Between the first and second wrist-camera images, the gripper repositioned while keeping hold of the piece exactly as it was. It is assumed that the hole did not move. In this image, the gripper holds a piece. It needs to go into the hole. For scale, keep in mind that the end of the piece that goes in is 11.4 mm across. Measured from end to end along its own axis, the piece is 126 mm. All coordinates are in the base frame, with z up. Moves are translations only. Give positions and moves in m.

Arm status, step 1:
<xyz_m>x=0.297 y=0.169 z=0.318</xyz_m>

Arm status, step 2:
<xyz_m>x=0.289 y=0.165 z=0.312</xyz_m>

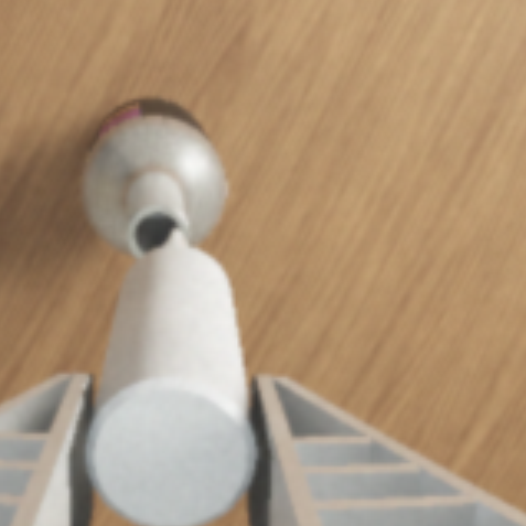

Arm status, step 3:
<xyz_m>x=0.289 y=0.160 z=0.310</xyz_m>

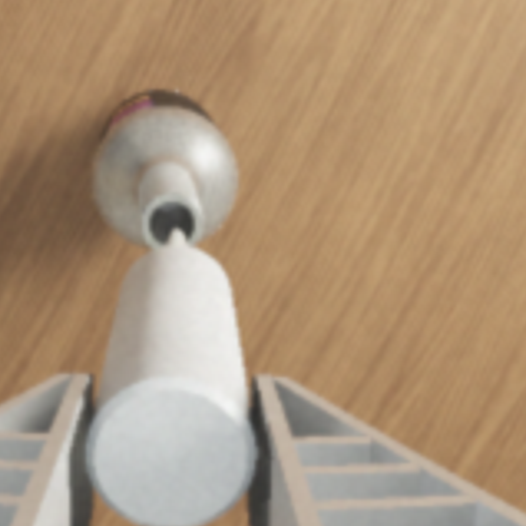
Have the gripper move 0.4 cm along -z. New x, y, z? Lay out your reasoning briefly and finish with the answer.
Now at x=0.289 y=0.160 z=0.310
Move by x=0.000 y=0.000 z=-0.004
x: 0.289 + 0.000 = 0.289
y: 0.160 + 0.000 = 0.160
z: 0.310 - 0.004 = 0.306
Final answer: x=0.289 y=0.160 z=0.306
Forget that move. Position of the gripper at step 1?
x=0.297 y=0.169 z=0.318
